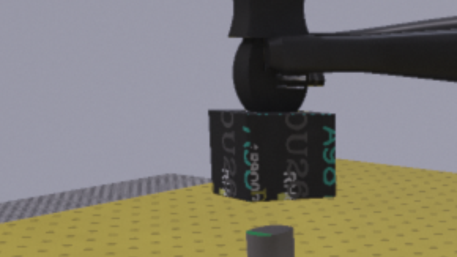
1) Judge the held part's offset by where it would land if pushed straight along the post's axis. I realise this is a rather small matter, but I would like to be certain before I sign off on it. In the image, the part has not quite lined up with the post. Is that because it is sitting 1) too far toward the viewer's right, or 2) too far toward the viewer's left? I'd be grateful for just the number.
1
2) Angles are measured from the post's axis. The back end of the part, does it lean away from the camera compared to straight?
Yes
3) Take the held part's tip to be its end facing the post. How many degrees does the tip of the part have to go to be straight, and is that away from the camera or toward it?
3.6°, away from the camera
